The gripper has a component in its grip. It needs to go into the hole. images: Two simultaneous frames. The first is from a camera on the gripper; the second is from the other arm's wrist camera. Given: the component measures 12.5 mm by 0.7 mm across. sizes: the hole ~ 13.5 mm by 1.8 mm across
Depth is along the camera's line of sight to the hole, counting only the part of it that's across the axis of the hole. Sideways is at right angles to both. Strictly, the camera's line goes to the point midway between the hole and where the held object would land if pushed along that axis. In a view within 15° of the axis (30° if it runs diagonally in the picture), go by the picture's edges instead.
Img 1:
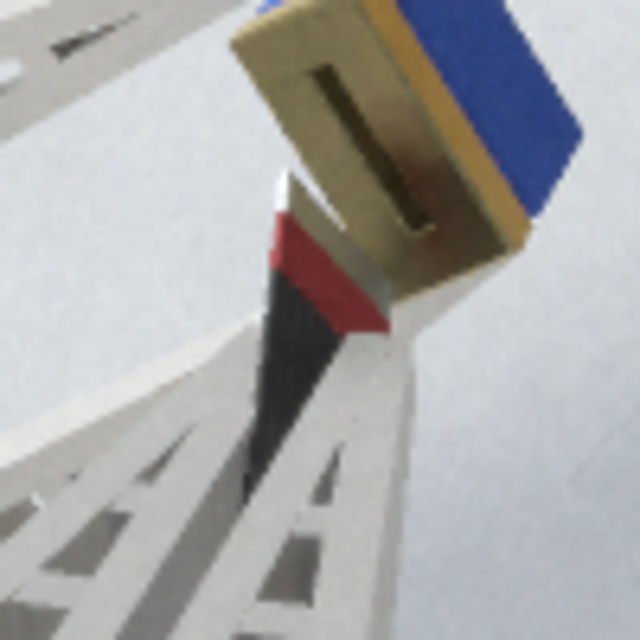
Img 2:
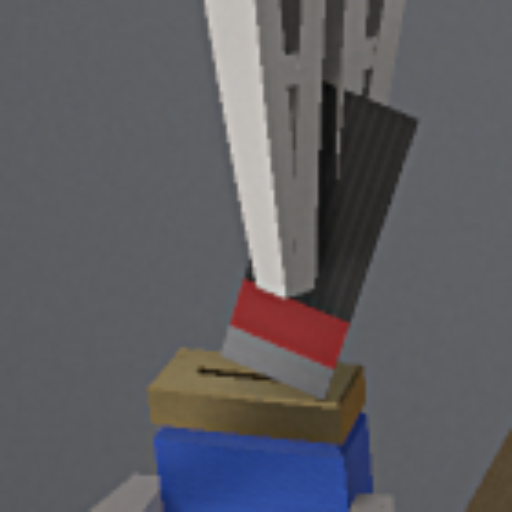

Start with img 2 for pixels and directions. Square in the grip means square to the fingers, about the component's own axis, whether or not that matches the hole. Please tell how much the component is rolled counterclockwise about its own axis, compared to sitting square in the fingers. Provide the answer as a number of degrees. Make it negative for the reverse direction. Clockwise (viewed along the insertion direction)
+28
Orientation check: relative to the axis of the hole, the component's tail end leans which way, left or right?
right
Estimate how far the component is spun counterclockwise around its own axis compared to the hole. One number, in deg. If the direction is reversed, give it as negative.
-1
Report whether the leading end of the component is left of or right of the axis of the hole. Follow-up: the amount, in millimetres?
right, 1.9 mm
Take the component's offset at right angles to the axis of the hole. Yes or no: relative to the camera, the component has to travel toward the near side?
No
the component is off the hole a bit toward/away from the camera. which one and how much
toward, 5.4 mm
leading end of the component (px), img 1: [337, 229]
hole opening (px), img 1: [369, 151]
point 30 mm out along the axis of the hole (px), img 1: [227, 341]
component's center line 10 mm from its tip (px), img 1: [328, 325]
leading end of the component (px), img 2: [272, 376]
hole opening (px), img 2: [255, 374]
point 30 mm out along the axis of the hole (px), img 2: [236, 124]
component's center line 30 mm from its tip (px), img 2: [350, 136]
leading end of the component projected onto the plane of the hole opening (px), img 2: [274, 394]
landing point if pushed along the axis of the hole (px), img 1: [347, 216]
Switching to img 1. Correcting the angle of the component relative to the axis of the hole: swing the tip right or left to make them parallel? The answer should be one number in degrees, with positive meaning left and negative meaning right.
-19
